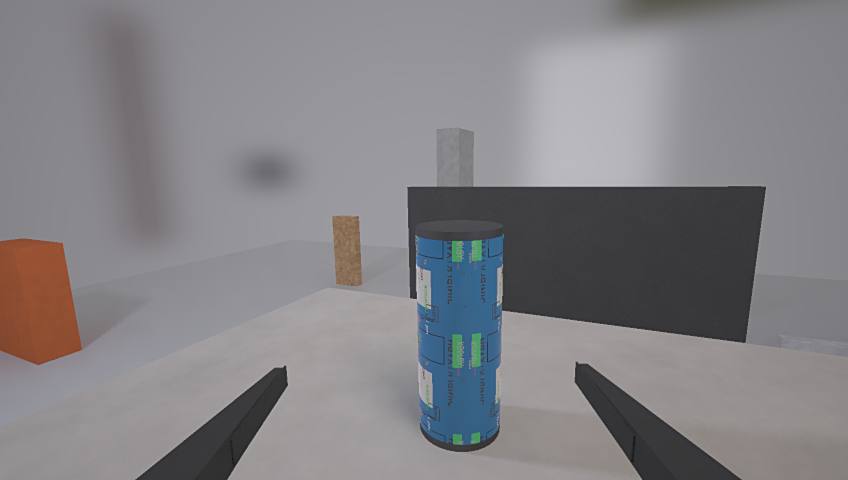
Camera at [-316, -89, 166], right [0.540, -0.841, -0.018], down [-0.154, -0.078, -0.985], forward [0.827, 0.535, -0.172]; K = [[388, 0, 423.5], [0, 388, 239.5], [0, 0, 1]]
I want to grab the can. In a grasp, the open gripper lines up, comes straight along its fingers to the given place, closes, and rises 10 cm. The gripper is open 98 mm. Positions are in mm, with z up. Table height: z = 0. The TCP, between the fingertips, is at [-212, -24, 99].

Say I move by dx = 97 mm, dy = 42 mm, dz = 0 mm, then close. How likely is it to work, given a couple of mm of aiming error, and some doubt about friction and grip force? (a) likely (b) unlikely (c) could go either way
a

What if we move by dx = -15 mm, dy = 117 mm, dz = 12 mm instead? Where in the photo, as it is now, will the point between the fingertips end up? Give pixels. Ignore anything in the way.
[198, 297]

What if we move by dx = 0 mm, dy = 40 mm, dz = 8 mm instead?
[342, 328]

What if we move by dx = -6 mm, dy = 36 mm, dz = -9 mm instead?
[342, 376]

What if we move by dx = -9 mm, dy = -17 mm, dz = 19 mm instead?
[462, 341]
